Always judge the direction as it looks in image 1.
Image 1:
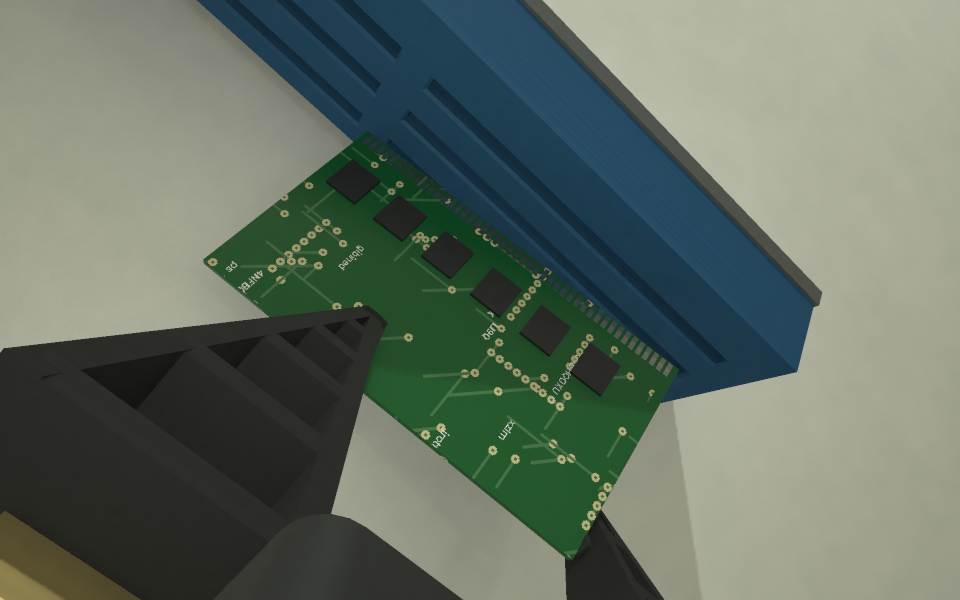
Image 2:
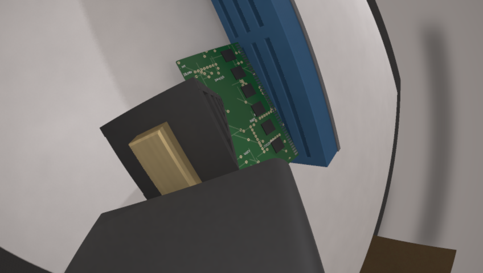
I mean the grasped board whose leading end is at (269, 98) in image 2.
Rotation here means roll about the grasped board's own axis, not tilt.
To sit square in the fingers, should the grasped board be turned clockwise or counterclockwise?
Clockwise
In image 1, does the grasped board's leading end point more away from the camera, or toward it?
Away
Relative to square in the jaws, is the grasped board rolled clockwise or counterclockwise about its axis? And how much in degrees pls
Counterclockwise, 16°
